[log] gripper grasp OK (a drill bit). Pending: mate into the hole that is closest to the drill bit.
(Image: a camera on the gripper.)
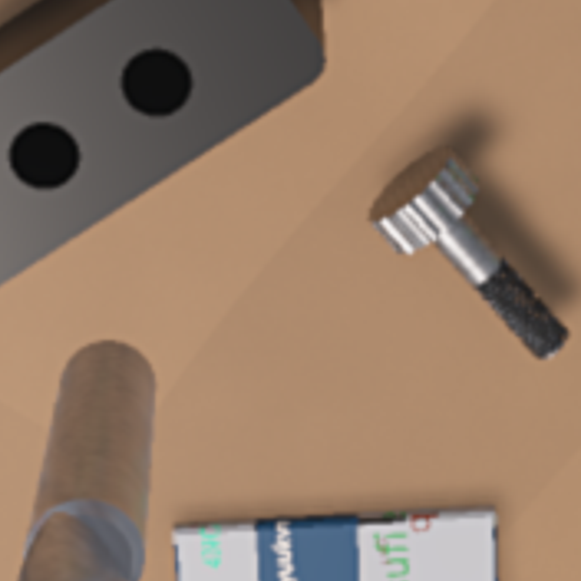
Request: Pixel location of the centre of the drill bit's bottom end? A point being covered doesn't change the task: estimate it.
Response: (108, 384)
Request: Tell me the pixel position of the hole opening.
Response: (156, 82)
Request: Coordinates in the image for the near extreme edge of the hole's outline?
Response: (163, 49)
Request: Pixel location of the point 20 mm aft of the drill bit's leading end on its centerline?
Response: (97, 463)
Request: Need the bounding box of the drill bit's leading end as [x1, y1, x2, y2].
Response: [69, 347, 146, 421]
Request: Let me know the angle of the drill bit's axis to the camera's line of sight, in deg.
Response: 17
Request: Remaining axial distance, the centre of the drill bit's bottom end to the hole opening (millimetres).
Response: 75 mm
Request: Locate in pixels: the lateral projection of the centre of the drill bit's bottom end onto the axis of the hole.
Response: (104, 338)
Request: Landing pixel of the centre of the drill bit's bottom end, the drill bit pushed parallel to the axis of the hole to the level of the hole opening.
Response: (159, 116)
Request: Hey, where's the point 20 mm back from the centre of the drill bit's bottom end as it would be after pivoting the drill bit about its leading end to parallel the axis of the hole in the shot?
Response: (87, 495)
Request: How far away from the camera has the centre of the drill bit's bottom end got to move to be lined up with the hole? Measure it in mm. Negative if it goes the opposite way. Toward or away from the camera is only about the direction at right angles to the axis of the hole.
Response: -4
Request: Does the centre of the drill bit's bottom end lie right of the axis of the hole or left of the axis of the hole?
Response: right
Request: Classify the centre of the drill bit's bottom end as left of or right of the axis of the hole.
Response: right
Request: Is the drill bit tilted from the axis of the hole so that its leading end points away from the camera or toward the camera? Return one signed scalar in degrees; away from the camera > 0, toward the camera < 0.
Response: 7
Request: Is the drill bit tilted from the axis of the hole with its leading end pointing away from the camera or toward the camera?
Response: away
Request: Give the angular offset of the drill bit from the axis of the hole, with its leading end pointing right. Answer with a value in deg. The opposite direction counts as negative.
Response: -1
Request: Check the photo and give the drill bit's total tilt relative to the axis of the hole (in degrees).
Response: 7
